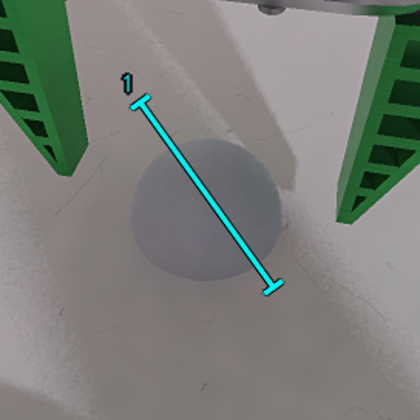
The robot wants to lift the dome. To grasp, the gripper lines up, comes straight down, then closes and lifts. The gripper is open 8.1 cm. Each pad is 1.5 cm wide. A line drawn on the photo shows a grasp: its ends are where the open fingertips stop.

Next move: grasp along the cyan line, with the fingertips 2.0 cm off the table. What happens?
It slips out of the fingers as they lift.
